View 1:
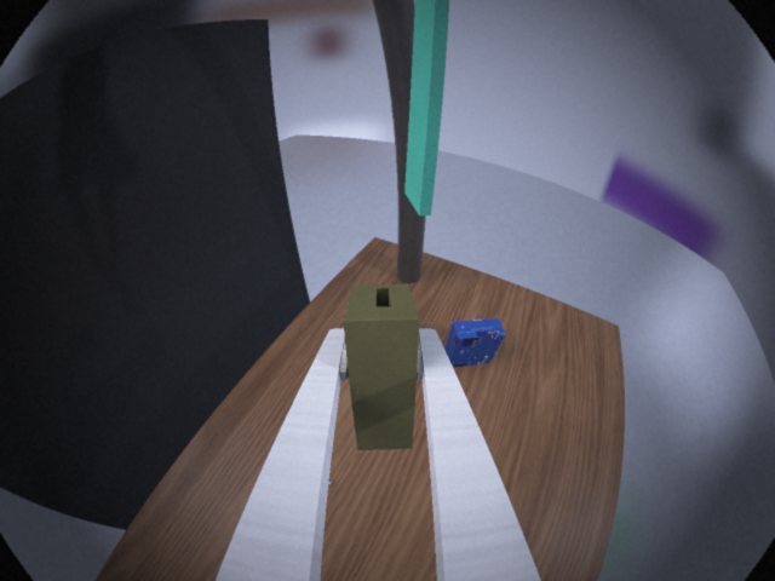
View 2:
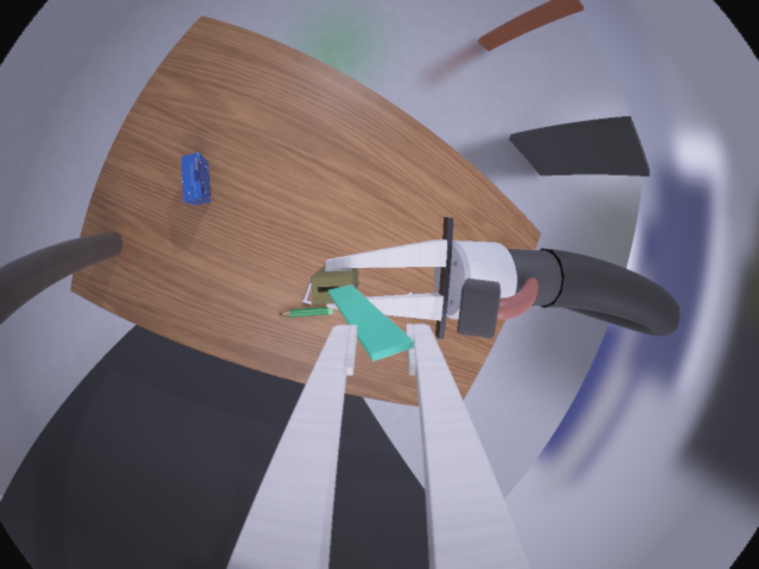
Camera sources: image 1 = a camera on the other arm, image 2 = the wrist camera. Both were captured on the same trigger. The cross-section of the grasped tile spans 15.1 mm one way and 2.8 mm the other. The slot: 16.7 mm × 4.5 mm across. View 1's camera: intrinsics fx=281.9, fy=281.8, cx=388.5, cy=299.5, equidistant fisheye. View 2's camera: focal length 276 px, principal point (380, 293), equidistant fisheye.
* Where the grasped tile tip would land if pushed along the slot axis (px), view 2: (346, 277)
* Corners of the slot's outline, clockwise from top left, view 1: (376, 288), (388, 288), (391, 306), (376, 306)
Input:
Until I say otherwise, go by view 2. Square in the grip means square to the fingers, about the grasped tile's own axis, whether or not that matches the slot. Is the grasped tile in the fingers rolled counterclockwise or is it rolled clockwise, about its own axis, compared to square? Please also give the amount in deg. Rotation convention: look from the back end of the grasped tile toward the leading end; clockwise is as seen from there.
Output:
8° counterclockwise
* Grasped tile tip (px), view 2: (340, 289)
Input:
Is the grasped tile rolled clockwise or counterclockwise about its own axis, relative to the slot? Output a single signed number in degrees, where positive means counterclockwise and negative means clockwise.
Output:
8
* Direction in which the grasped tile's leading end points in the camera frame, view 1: [-0.03, 0.74, 0.67]
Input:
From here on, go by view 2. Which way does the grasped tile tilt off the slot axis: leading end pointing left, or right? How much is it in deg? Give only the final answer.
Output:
20° left
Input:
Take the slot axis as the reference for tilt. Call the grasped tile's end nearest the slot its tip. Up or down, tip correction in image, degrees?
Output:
Up 2°
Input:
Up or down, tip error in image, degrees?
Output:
Down 2°
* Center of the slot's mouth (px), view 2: (328, 289)
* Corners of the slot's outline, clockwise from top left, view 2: (317, 286), (339, 286), (339, 292), (317, 292)
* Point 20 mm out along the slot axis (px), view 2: (322, 297)
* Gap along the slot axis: 30.7 mm
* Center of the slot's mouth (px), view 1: (383, 296)
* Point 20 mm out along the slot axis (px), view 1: (382, 236)
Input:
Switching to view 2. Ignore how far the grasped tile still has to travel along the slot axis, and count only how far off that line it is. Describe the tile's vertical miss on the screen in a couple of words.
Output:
Too far up
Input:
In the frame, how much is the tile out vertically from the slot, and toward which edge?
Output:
9.0 mm, toward the top edge
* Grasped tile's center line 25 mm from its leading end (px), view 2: (349, 300)
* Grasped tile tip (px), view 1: (416, 203)
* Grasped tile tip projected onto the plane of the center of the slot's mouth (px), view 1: (414, 314)
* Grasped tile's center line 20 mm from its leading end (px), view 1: (422, 126)
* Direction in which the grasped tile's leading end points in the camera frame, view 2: [-0.33, -0.24, 0.91]
